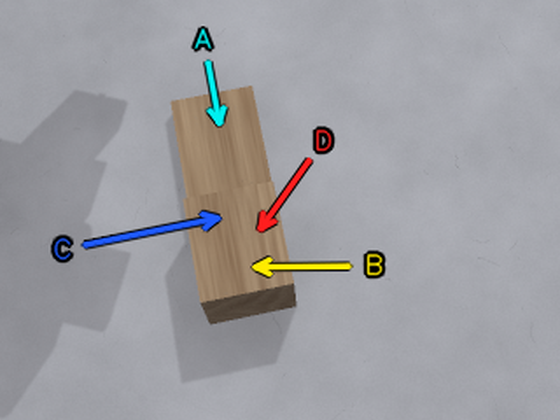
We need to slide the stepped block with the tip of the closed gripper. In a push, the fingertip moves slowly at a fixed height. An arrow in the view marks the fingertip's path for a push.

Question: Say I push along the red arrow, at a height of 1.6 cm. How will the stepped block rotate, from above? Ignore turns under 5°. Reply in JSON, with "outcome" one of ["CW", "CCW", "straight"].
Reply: {"outcome": "CW"}
